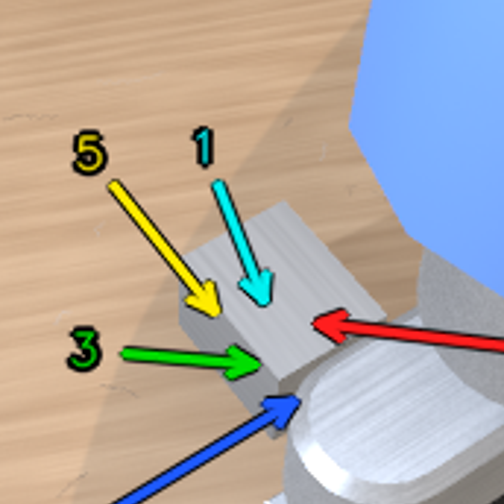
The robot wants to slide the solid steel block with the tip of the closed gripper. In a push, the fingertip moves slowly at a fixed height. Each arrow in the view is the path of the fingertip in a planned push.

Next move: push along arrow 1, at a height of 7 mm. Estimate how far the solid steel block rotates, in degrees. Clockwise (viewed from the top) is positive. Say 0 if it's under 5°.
0
